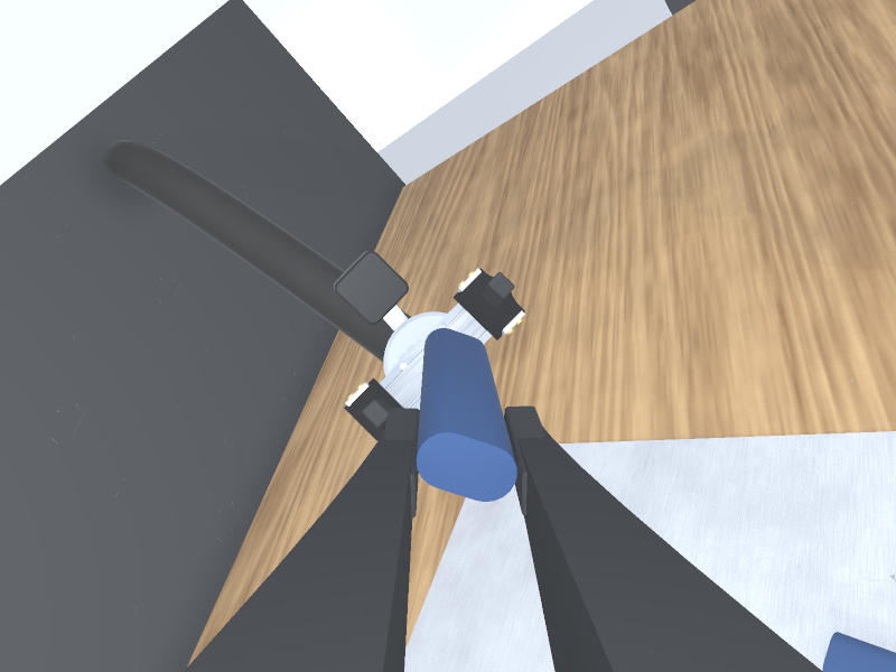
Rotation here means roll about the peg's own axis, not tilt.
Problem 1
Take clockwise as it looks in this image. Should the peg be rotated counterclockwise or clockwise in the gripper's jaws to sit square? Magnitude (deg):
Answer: counterclockwise, 21°
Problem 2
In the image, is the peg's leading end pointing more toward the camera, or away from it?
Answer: away
